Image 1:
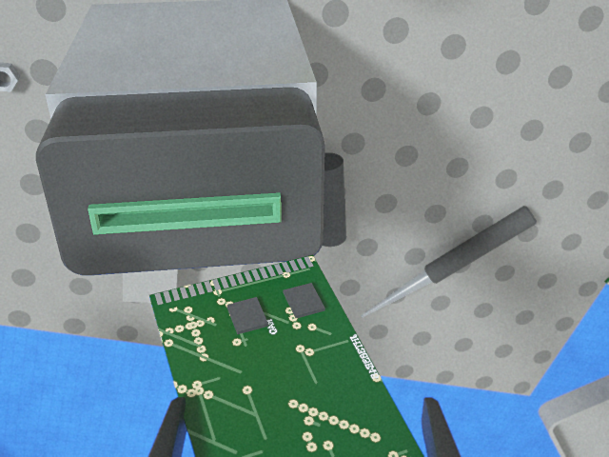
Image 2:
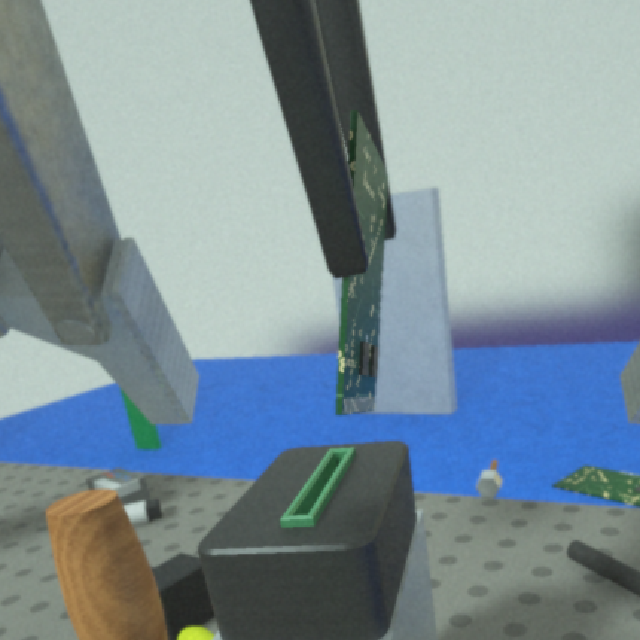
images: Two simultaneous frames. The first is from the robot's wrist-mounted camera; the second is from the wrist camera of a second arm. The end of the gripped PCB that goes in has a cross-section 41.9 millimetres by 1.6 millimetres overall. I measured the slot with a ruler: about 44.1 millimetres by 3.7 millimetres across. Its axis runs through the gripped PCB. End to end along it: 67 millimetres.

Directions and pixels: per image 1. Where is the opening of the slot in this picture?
(187, 216)
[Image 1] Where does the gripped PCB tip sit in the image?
(234, 275)
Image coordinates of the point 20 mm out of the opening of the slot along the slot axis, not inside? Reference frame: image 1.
(184, 263)
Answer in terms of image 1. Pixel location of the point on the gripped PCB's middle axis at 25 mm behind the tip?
(266, 353)
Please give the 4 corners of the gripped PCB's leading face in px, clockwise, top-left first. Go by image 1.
(149, 294), (312, 254), (311, 258), (150, 298)
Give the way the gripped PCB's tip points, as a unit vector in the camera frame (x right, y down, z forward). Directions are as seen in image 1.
[-0.36, -0.64, 0.68]
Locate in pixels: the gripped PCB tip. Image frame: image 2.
(357, 412)
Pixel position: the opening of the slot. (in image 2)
(322, 478)
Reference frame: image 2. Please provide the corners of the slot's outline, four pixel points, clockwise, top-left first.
(334, 450), (346, 449), (306, 513), (290, 514)
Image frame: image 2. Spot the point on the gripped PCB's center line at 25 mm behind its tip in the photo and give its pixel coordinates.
(362, 317)
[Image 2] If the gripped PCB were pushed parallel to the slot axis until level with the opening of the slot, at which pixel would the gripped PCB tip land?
(364, 461)
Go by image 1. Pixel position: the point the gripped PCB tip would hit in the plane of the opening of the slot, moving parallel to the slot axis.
(232, 243)
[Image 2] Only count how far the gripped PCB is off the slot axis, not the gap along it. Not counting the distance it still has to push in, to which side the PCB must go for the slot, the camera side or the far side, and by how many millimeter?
To the camera side, 8.0 mm.
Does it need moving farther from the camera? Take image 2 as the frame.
No.
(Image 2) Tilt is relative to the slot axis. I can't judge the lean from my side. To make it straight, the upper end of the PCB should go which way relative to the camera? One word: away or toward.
toward
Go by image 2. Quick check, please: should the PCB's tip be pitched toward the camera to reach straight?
No
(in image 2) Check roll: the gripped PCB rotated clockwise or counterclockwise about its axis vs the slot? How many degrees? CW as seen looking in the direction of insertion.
0°
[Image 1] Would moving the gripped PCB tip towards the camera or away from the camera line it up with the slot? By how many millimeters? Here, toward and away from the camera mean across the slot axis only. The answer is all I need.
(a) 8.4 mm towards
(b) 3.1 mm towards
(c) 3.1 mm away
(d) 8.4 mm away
a
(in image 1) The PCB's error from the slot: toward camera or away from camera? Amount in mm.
Away from camera, 8.4 mm.
